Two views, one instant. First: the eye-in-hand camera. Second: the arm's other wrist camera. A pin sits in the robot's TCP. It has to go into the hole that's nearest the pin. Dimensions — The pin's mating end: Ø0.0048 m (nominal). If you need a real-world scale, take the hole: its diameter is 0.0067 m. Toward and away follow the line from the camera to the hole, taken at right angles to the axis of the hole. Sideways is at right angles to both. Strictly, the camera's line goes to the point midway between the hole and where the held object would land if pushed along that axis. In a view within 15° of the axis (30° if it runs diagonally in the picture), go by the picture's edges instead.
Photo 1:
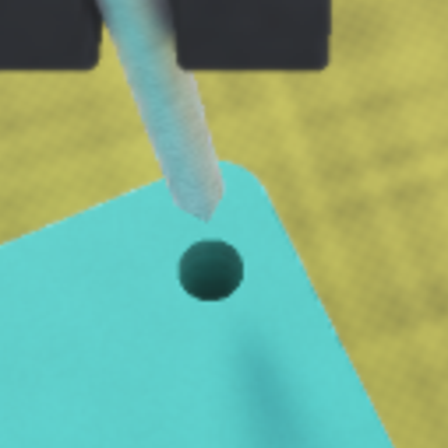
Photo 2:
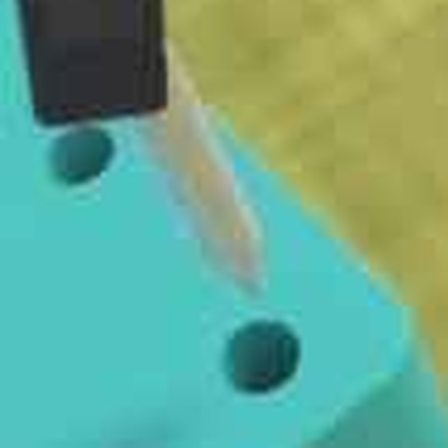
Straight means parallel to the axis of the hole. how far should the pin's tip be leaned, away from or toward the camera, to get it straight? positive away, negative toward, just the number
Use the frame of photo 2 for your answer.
+4°
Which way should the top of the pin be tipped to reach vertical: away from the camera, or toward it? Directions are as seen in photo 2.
toward
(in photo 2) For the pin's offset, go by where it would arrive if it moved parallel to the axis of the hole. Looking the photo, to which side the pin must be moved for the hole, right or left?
Left
